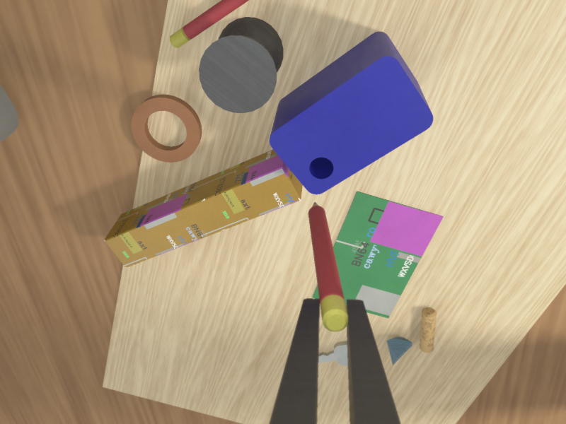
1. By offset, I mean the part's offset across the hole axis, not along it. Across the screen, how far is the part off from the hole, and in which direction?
2.2 mm to the left

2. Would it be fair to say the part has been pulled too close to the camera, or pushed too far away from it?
pushed

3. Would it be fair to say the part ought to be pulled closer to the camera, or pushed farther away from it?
pulled

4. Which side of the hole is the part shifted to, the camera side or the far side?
The far side, 3.0 mm.

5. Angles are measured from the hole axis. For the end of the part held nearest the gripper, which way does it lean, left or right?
right

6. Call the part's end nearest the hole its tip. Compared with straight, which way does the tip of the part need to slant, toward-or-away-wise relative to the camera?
Toward the camera
